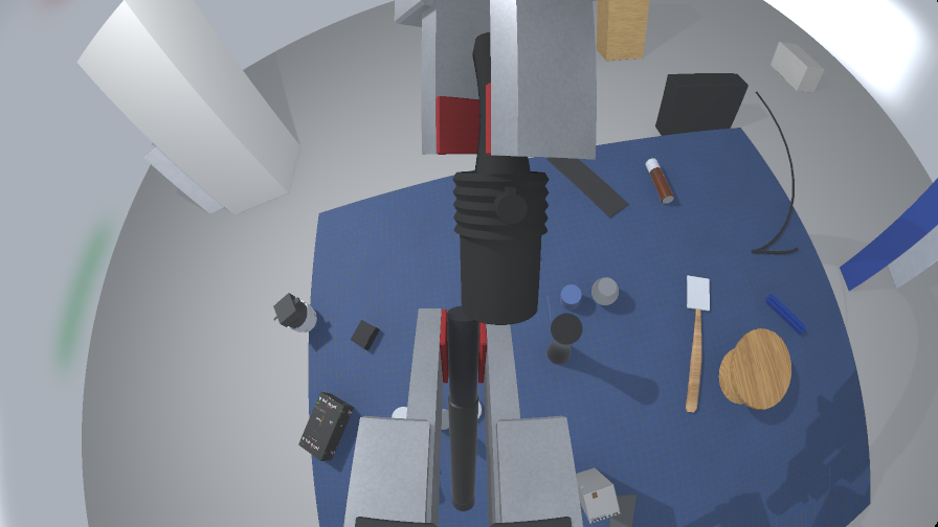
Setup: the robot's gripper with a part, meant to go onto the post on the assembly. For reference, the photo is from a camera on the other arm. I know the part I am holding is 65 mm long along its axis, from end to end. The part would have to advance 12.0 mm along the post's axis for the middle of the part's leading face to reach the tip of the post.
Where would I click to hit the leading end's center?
[499, 307]

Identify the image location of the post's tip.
[463, 313]

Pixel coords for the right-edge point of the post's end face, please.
[479, 313]

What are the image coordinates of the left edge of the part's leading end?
[461, 307]

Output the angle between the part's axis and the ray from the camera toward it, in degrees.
65

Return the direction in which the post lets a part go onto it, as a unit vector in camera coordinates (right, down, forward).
[0.00, 0.94, 0.34]

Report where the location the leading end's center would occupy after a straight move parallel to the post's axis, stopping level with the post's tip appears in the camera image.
[497, 345]

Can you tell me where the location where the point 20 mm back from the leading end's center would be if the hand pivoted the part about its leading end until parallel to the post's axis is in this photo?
[502, 233]

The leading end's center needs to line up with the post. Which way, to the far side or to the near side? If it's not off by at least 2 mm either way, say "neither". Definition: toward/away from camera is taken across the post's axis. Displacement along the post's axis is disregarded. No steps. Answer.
Far side

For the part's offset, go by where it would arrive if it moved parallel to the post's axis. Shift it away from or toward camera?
Away

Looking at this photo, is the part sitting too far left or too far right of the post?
It's sitting too far right.

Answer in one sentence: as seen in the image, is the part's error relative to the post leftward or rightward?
Its error is rightward.

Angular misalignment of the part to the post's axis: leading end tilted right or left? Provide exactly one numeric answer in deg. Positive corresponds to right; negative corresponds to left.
1

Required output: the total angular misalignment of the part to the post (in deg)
3
